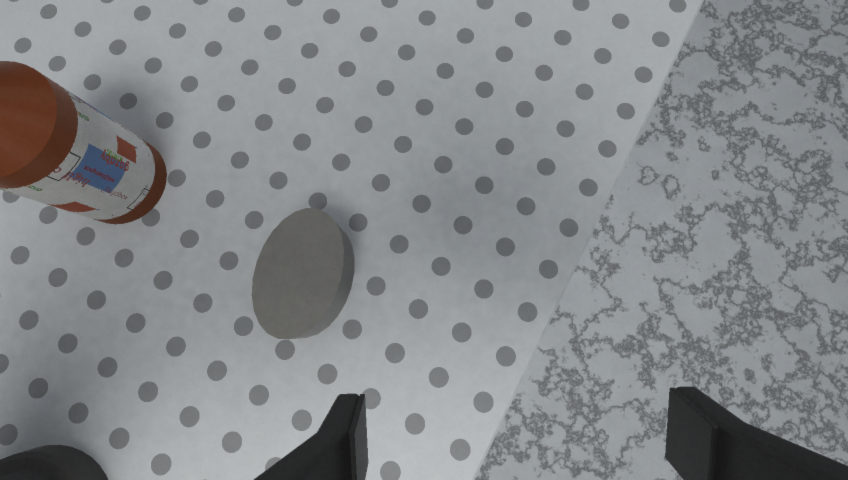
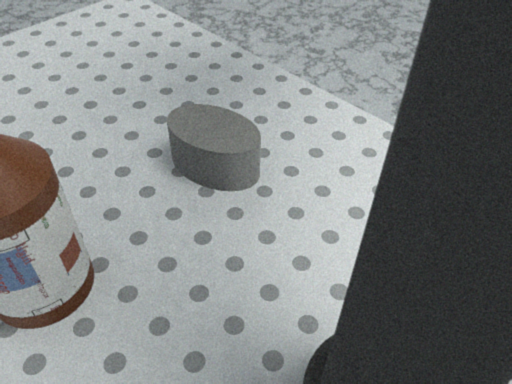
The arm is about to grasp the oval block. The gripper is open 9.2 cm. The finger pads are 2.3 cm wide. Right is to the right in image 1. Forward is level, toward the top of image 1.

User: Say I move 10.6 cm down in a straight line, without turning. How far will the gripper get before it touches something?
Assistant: All the way
